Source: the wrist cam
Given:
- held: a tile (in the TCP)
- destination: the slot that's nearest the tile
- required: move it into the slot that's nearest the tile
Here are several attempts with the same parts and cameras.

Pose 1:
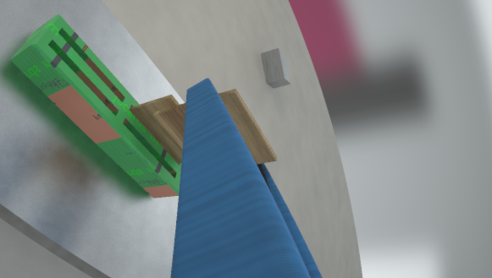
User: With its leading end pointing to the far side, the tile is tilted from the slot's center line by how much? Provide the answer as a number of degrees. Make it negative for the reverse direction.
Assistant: 0.0

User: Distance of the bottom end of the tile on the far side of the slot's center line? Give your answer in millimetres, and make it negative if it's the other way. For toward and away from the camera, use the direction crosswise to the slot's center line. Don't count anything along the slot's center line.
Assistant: 0.0

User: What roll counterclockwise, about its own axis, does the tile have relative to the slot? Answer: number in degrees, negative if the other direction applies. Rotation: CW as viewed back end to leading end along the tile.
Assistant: 0.0

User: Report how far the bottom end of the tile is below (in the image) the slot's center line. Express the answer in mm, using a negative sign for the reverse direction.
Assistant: 0.0

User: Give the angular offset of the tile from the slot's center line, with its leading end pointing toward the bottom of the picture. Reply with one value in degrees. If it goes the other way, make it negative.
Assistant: 0.0

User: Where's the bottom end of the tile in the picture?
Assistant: (179, 144)

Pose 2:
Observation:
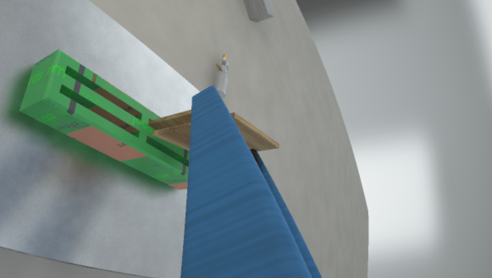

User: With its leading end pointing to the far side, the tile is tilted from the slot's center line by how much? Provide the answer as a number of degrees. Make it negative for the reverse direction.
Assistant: 2.1

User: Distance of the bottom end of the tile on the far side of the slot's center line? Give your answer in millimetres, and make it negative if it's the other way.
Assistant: -6.4

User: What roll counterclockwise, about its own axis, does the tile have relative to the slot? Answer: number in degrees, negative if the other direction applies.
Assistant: 6.2

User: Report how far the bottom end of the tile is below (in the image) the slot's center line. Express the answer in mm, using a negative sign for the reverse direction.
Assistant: -4.1

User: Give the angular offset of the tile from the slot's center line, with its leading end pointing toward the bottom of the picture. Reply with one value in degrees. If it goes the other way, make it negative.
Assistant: -1.0

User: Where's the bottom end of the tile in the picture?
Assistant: (182, 146)

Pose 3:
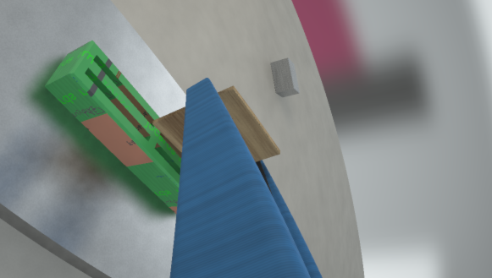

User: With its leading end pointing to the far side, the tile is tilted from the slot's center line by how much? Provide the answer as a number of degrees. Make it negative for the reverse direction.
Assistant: -2.2

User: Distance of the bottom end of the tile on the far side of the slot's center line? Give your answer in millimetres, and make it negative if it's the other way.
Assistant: -14.1

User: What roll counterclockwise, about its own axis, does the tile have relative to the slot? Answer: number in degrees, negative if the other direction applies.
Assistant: 2.2

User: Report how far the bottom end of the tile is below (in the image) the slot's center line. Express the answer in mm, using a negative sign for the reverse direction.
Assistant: -10.9

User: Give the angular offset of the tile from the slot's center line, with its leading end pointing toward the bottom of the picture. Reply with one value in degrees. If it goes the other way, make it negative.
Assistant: 7.6

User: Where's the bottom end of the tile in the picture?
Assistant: (181, 150)

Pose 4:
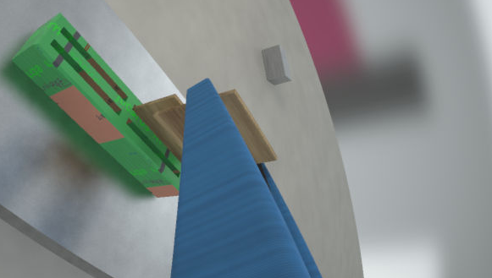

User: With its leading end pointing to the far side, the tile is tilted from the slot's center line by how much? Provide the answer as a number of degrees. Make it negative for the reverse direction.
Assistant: 0.3

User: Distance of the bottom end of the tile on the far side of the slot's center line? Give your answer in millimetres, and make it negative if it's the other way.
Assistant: 0.3

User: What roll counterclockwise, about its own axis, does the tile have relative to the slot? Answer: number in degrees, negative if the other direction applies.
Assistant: 0.0

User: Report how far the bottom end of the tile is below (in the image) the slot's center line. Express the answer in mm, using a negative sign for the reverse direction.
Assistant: 0.0

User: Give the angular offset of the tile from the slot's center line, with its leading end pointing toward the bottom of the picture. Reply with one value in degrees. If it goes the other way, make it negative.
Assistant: 0.3

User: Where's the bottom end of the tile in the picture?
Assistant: (180, 144)

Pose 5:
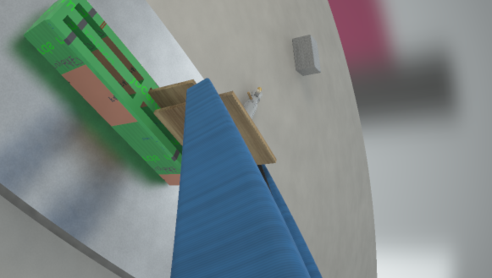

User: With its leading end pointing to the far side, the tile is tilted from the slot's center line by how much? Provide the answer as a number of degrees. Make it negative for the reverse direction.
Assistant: -0.5

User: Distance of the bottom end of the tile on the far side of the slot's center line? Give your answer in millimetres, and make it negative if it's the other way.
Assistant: 4.2

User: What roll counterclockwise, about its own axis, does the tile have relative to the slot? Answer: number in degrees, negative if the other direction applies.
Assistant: 0.0

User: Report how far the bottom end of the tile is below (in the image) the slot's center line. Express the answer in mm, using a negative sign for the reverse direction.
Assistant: 3.5

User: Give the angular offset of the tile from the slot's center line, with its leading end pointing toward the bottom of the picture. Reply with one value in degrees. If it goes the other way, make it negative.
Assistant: 2.3

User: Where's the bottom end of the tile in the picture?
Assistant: (180, 142)

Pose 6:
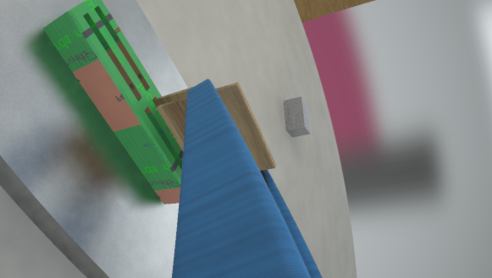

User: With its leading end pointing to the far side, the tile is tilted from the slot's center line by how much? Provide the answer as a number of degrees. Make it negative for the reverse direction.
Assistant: 0.0

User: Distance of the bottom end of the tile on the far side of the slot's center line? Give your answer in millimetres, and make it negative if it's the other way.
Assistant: 0.0

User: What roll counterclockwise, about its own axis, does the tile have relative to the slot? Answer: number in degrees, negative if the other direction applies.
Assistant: 0.0

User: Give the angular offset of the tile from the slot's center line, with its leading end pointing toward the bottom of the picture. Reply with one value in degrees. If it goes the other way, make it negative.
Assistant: 0.0

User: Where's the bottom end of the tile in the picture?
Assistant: (179, 144)

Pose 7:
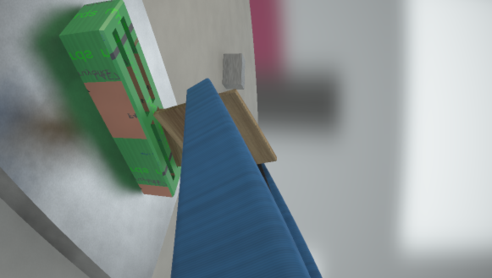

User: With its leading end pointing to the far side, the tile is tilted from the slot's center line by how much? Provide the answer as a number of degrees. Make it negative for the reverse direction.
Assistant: 16.2

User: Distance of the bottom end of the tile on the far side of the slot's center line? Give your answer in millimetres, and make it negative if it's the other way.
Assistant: -9.2

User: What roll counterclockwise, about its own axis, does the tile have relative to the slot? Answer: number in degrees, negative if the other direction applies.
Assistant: 0.0

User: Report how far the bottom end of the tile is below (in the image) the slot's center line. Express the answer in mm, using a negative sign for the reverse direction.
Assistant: -4.9

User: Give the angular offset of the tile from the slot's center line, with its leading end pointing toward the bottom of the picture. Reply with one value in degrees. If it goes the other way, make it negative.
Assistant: 11.8

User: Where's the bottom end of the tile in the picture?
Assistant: (179, 144)
